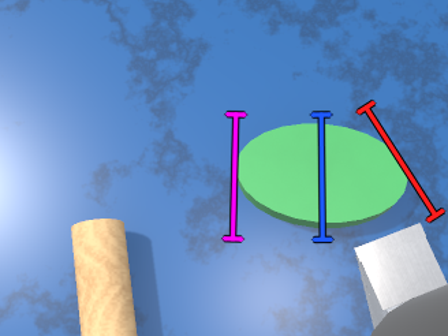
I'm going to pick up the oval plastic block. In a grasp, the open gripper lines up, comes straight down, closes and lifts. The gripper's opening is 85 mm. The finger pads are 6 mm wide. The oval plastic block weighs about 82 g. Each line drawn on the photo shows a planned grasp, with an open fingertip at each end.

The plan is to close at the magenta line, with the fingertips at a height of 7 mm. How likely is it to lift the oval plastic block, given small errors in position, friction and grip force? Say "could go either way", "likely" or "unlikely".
unlikely
